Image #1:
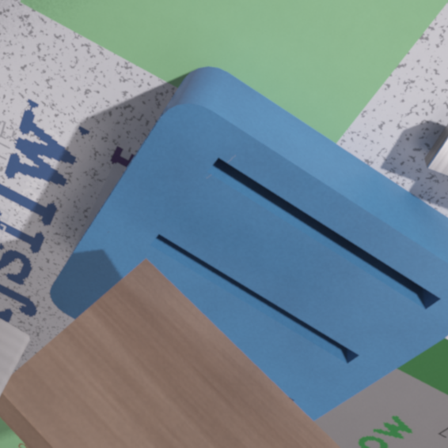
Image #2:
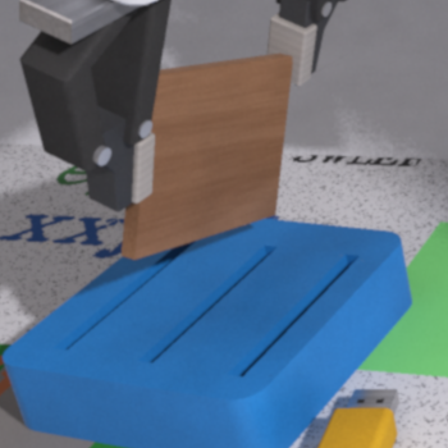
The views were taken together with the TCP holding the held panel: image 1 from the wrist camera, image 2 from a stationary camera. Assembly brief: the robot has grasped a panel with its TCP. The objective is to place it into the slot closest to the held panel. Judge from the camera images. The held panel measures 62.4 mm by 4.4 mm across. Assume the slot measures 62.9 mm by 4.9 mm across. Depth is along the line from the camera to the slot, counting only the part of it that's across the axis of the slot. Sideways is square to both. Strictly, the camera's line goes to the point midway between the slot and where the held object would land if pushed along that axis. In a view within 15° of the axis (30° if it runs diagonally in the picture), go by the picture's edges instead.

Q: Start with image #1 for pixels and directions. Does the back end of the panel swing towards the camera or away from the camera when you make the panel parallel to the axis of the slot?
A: away
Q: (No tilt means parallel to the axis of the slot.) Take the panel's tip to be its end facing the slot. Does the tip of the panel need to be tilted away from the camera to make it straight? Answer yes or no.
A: no
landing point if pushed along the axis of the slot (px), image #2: (219, 295)
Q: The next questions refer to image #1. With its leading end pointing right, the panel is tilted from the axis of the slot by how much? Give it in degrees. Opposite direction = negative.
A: 11
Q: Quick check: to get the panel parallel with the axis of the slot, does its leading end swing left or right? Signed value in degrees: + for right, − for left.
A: -11
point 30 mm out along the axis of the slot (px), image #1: (240, 405)
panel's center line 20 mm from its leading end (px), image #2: (210, 165)
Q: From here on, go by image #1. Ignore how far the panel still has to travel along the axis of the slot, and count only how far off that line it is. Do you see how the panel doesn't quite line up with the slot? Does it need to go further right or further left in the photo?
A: It needs to go further right.
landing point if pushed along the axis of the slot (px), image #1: (250, 294)
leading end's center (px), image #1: (239, 359)
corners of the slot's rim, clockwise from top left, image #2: (137, 360), (264, 245), (278, 246), (152, 363)
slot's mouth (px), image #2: (212, 300)
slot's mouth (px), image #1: (256, 301)
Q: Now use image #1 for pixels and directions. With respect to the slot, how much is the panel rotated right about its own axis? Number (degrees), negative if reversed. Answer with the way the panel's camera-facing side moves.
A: 3
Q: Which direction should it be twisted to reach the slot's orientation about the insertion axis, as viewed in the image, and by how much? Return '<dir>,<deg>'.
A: counterclockwise,3
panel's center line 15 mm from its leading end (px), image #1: (218, 401)
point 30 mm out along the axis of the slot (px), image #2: (188, 207)
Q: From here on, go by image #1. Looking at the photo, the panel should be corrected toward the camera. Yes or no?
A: No
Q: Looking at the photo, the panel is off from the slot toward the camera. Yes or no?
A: Yes
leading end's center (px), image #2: (203, 234)
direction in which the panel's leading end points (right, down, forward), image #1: [0.36, -0.22, 0.91]
